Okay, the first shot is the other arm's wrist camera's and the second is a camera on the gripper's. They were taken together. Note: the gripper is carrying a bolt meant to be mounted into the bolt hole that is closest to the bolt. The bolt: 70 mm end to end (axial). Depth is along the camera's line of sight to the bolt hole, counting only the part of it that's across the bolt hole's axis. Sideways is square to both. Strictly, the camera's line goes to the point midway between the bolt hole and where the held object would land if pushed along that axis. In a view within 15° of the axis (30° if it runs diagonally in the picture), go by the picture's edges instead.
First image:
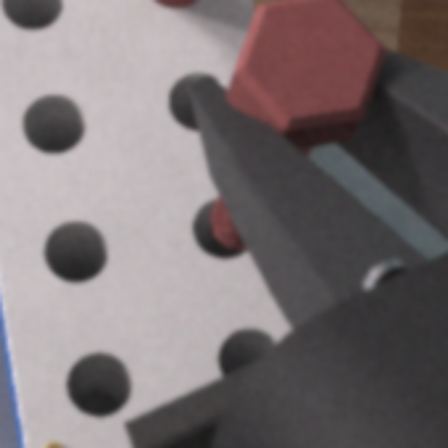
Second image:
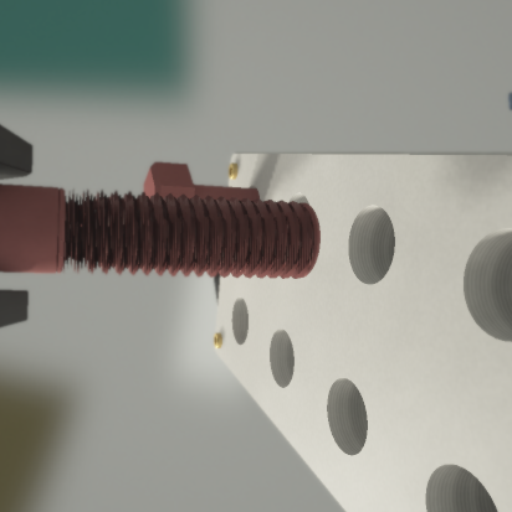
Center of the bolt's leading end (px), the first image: (240, 221)
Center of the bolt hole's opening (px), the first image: (224, 228)
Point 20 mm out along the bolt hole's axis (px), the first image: (237, 195)
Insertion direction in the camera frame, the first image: [-0.02, 0.19, 0.98]
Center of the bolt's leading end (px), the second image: (303, 240)
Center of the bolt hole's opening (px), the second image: (370, 244)
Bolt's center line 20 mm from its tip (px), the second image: (175, 235)
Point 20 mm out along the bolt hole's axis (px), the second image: (257, 240)
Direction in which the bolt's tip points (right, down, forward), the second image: [0.97, 0.03, 0.26]
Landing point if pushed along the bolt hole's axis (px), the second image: (382, 243)
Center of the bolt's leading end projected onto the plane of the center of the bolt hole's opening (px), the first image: (231, 243)
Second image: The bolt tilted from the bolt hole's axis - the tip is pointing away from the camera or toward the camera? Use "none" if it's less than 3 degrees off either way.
none
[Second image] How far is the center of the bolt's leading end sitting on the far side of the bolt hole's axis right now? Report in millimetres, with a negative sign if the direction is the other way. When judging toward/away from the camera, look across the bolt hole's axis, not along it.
-3.5
